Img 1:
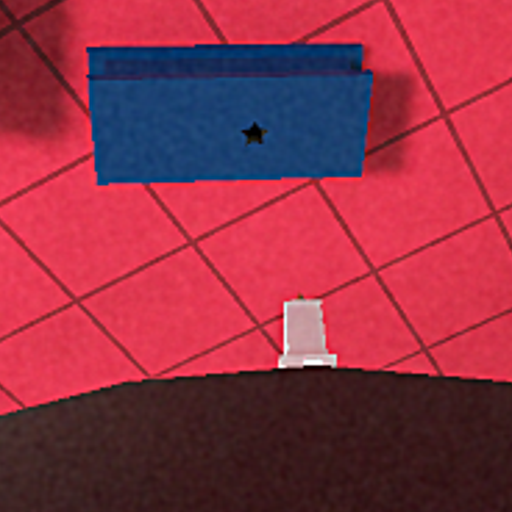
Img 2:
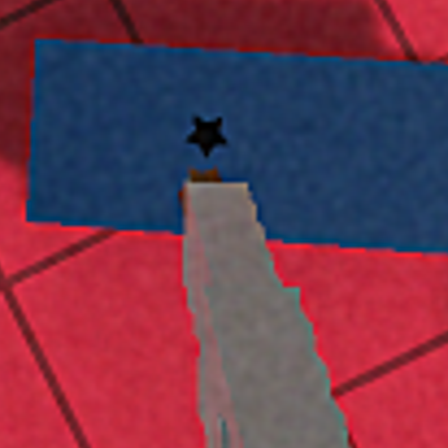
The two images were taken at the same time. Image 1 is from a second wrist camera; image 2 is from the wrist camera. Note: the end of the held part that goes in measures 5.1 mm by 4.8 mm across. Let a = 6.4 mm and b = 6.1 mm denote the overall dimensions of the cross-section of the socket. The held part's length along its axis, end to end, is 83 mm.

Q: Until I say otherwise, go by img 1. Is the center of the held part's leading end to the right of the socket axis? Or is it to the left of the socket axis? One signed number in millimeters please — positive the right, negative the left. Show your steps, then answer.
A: Tip at [300, 305], socket at [254, 134]
Gap along the axis ≈ 59.4 mm
Pushed straight in, it lands at [264, 123]
Its miss has a component of 11.2 px to the right
Scale that way ≈ 4.61 px/mm
Offset = 11.2 / 4.61 = 2.4 mm
=> 2.4

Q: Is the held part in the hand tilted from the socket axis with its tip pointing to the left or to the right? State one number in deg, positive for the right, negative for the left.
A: 2

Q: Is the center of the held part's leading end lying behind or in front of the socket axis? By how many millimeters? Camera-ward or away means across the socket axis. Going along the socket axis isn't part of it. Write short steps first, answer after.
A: Tip at [300, 305], socket at [254, 134]
Gap along the axis ≈ 59.4 mm
Pushed straight in, it lands at [264, 123]
Its miss has a component of 8.6 px toward the viewer
Scale that way ≈ 3.92 px/mm
Offset = 8.6 / 3.92 = 2.2 mm
=> 2.2 mm in front

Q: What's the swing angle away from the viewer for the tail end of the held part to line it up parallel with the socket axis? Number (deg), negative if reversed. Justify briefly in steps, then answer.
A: If it were straight, the held part would be seen about 42° from end-on
It's seen about 22° from end-on
Its tail end leans 42 - 22 = 20° toward the viewer, so its tip points away from the viewer
=> 20

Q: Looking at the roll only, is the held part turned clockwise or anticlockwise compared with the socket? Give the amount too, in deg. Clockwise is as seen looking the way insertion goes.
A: Unclear from this view: probably between 23° clockwise and 6° anticlockwise. I'd look again from closer, or from another side.

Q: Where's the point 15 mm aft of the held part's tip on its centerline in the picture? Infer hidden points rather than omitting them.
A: [303, 338]

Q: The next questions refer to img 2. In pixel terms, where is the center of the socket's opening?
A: [207, 135]

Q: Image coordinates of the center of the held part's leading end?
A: [201, 184]

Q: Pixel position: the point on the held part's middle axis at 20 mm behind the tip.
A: [225, 270]

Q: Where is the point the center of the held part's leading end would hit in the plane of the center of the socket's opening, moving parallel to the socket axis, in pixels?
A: [192, 152]

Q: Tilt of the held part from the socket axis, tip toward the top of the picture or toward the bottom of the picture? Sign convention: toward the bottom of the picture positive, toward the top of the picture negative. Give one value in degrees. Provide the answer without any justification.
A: -20

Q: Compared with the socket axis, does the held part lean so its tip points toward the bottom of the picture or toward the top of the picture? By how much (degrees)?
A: 20° up
